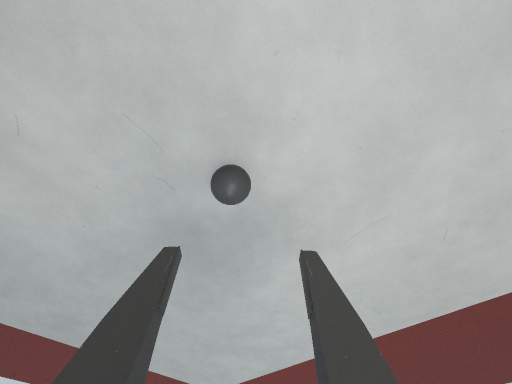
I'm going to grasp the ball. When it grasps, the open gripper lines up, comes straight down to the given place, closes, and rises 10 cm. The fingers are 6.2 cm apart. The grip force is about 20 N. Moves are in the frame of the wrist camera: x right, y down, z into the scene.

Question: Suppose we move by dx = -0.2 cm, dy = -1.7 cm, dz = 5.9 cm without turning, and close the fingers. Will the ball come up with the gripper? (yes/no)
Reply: no

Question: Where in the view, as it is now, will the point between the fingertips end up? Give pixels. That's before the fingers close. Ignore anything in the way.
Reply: [242, 211]

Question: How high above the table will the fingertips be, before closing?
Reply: 3.0 cm
